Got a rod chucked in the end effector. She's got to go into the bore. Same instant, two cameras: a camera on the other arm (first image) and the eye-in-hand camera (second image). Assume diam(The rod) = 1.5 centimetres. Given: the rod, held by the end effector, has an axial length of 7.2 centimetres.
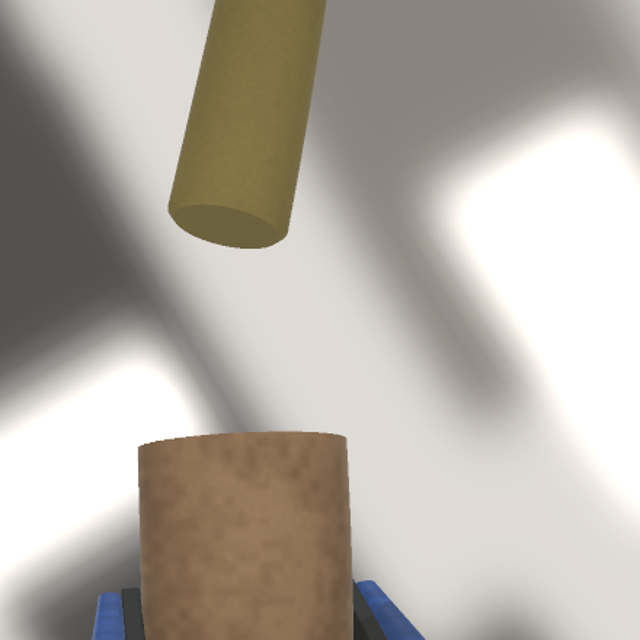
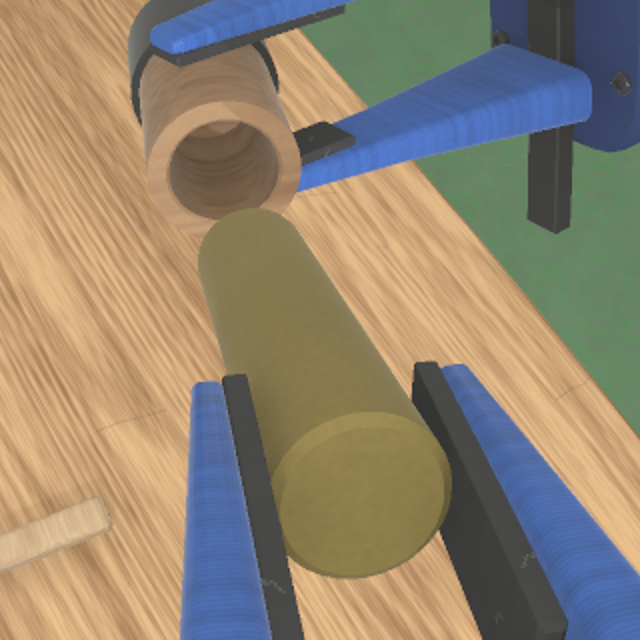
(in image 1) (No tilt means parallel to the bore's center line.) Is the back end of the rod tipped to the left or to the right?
right
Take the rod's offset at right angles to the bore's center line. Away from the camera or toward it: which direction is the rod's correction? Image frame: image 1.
Away from the camera.
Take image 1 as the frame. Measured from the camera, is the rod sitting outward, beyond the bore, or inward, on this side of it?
Inward
